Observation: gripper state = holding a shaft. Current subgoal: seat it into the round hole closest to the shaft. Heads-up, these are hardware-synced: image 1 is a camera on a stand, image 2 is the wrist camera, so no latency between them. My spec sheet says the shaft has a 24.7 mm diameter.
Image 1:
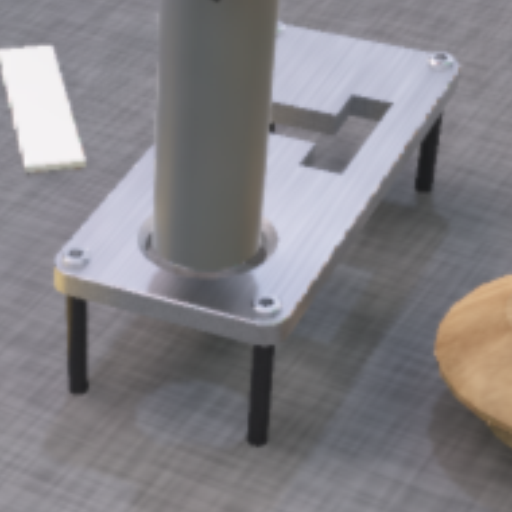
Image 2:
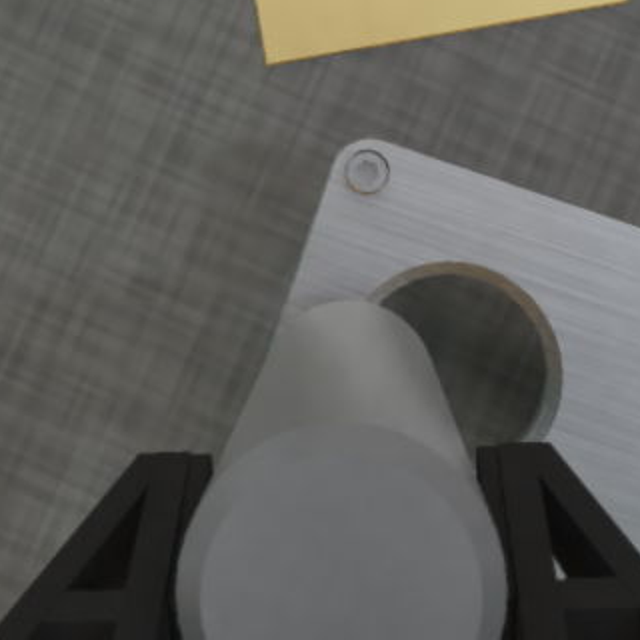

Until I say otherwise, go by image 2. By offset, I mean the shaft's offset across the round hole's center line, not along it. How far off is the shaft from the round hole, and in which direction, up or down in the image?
0.6 mm down
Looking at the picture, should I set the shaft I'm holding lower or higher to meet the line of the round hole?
higher
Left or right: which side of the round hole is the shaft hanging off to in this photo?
left
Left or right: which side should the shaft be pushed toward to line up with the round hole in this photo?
right
